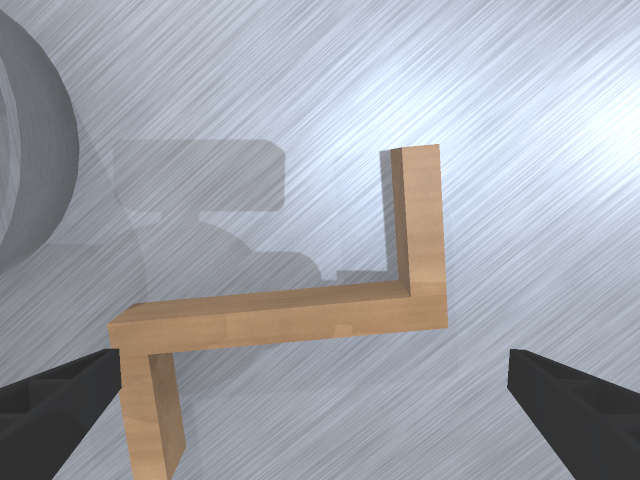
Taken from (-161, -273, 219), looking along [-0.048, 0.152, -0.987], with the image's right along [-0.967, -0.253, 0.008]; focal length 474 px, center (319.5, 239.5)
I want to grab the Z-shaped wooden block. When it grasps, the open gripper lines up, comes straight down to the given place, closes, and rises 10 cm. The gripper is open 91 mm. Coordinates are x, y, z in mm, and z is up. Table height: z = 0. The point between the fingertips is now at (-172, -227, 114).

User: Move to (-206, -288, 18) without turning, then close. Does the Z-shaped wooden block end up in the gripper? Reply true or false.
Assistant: true
